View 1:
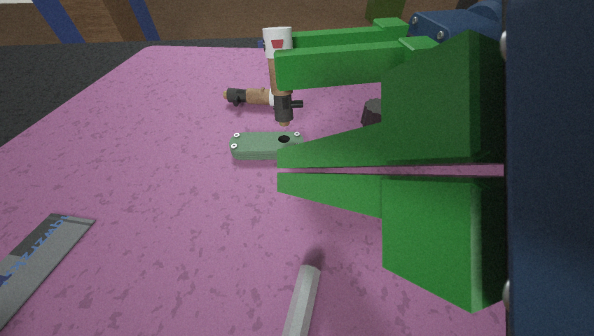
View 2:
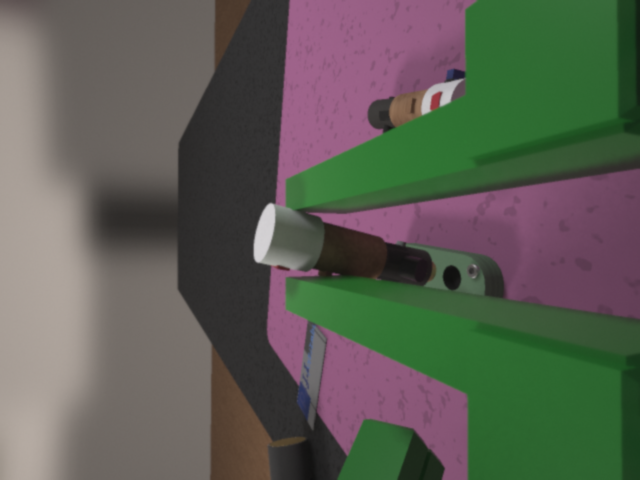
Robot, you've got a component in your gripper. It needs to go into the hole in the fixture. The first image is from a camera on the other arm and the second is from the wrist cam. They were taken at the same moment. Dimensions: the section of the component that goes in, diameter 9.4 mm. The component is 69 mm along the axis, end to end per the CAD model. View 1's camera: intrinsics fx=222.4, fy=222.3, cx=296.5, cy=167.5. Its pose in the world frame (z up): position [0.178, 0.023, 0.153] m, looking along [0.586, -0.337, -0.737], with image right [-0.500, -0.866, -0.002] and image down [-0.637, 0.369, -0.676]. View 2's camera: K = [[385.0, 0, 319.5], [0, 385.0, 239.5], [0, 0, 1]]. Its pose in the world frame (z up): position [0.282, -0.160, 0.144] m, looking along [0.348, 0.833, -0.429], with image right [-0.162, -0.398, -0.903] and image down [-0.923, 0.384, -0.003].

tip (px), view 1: (284, 124)
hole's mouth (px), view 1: (284, 138)
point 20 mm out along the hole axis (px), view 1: (282, 119)
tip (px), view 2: (429, 271)
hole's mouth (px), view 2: (451, 277)
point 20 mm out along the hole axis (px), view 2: (413, 279)
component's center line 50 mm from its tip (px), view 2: (317, 245)
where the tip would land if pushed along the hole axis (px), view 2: (454, 270)
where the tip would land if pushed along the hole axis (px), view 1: (285, 136)
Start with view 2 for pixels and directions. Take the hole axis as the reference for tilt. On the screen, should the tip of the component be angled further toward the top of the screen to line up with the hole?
Yes
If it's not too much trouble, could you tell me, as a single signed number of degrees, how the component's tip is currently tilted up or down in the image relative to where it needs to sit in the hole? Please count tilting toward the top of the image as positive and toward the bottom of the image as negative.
-12°
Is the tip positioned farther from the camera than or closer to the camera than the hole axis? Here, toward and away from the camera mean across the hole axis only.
closer
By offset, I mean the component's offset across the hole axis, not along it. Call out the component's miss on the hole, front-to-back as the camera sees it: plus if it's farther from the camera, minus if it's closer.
-1.8 mm
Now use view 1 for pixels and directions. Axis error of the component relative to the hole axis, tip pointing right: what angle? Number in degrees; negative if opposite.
1
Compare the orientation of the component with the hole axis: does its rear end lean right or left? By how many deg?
left, 1°
